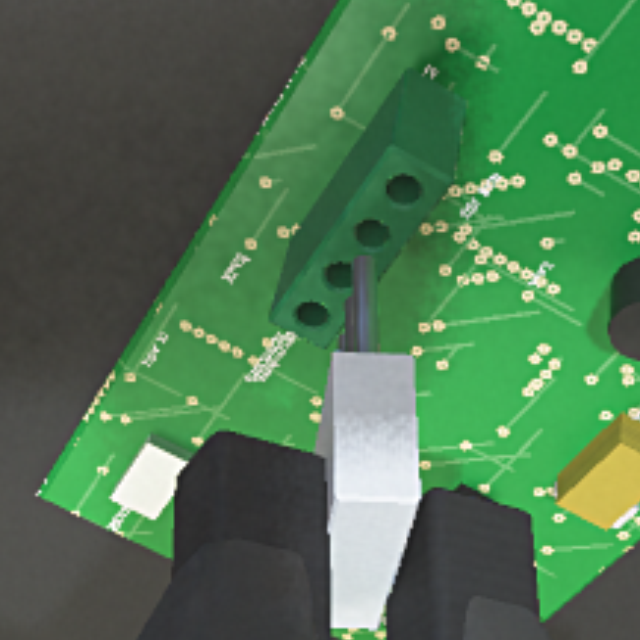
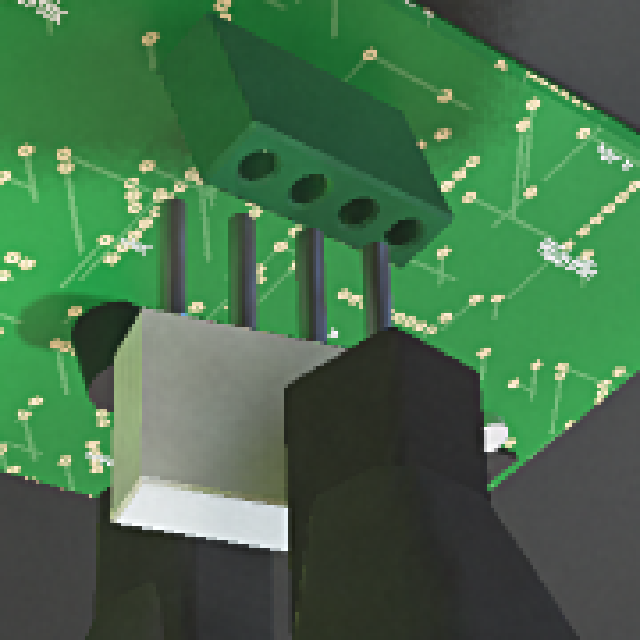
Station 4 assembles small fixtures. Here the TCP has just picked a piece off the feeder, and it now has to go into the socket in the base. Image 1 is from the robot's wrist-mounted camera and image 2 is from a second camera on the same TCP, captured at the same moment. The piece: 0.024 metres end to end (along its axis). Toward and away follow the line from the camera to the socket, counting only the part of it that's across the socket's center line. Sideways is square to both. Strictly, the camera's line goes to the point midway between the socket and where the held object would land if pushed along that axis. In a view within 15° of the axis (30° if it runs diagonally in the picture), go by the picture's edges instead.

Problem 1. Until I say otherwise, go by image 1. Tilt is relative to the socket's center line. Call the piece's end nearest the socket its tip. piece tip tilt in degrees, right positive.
-11.3
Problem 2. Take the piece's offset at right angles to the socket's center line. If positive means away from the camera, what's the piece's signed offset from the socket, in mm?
+5.0 mm
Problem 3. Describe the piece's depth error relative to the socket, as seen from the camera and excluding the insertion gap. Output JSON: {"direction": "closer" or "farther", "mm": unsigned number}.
{"direction": "farther", "mm": 5.0}
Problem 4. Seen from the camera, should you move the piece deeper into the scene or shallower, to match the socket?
Shallower
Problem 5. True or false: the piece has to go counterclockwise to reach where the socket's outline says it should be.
False.
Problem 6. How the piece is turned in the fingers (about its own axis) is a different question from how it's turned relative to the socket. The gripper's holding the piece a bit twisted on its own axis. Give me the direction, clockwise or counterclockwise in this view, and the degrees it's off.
Counterclockwise, 22.0°
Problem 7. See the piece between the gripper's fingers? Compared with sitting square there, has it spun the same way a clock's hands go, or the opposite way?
It has spun the opposite way to a clock's hands, by 22.0°.
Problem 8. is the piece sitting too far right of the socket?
yes
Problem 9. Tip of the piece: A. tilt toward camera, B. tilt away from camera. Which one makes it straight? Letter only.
B
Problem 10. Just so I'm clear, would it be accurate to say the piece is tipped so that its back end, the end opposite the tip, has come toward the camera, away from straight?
No
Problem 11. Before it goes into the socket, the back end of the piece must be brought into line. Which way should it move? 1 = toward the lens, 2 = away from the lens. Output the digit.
1
